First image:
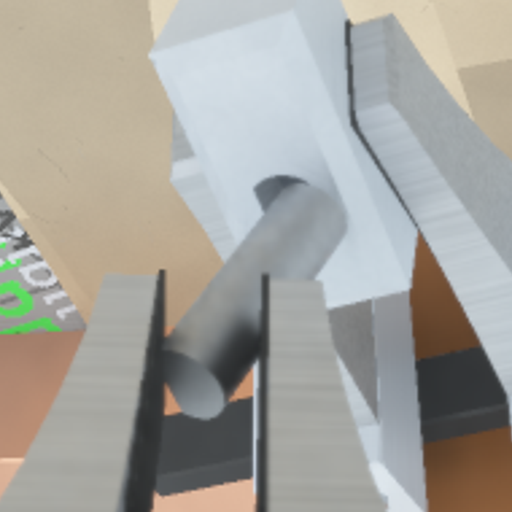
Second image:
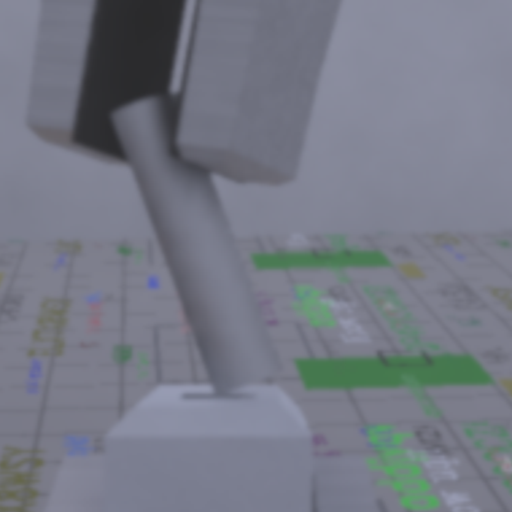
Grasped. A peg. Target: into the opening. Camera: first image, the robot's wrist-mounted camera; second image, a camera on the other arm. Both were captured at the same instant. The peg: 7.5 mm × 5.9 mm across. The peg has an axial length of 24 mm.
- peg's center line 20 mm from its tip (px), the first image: [208, 354]
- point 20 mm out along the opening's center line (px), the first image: [250, 334]
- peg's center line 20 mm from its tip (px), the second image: [154, 153]
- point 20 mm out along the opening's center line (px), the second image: [209, 150]
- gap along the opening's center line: 0.09 cm
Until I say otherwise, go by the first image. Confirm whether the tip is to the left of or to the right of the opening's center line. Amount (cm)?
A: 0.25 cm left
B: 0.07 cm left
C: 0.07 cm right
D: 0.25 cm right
D
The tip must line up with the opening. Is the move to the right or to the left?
left
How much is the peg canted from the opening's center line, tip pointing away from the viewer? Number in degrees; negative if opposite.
-13
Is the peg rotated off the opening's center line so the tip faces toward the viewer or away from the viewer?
toward
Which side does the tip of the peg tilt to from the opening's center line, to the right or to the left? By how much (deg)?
right, 16°
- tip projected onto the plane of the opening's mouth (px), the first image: [313, 210]
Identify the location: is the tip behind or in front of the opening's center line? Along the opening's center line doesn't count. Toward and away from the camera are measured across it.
in front
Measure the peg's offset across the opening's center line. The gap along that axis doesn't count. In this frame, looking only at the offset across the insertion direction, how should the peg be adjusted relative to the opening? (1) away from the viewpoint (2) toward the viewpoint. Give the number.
1
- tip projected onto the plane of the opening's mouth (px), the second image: [240, 396]
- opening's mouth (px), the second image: [209, 395]
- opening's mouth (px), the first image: [286, 209]
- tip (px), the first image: [311, 215]
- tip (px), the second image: [240, 384]
